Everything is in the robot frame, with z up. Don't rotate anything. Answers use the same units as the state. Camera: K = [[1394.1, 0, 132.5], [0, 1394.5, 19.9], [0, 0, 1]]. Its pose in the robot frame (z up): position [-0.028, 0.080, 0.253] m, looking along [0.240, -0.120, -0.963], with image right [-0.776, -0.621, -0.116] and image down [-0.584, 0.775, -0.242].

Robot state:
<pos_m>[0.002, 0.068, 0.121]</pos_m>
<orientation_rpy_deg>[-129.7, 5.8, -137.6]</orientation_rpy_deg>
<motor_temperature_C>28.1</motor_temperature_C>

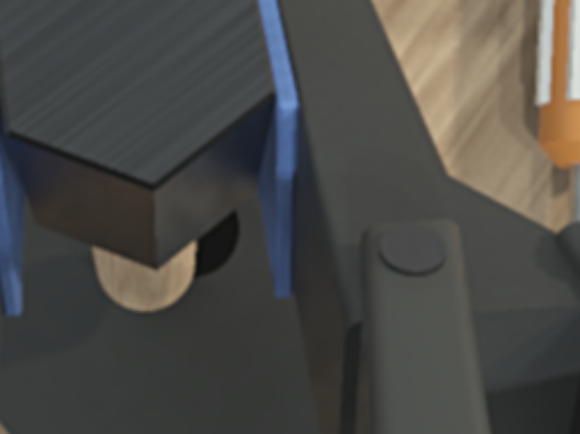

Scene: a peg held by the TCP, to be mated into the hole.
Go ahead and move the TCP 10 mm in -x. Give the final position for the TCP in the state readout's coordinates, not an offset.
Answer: [-0.008, 0.068, 0.121]
